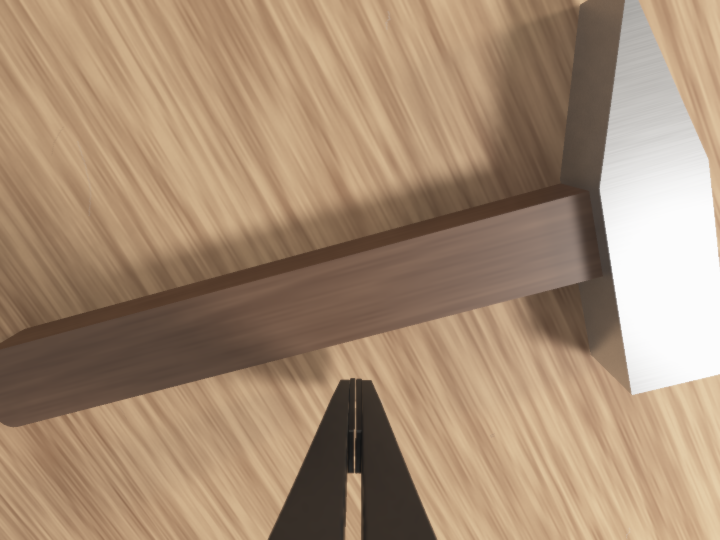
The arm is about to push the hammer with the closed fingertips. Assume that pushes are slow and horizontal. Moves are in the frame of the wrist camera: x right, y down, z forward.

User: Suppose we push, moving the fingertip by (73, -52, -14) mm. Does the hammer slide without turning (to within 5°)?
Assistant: No
